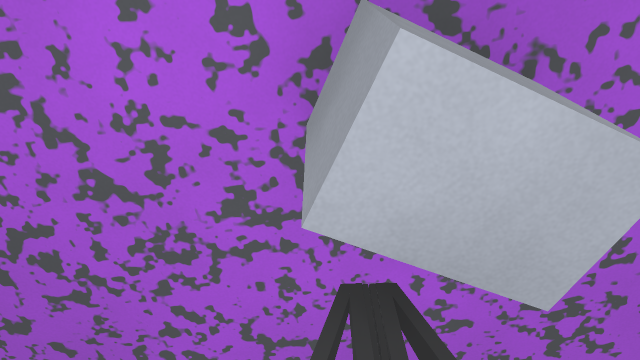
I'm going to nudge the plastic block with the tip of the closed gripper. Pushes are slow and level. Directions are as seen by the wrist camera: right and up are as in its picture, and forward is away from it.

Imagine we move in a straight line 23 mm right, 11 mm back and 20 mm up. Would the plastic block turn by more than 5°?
Yes.

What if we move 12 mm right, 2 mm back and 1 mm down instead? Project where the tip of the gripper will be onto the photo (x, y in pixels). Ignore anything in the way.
(427, 299)

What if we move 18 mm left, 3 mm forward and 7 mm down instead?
(283, 318)
